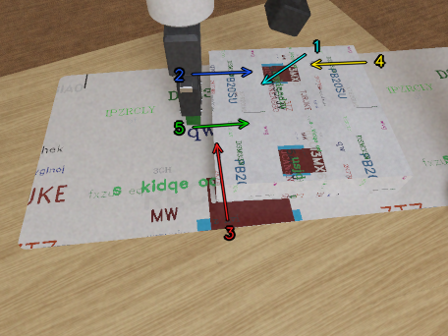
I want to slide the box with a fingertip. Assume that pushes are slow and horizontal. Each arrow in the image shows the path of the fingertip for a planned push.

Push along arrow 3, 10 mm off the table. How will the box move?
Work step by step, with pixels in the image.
The push goes from (227, 220) to (216, 144).
In the image, it goes mostly up.
The center of mass is at (292, 114). Projected to the push's height, it's at (291, 119).
The push's line passes left of the center of mass.
Pushing up, left of the center of mass, turns it clockwise.
Answer: It slides, and turns clockwise by about 25° (seen from above).
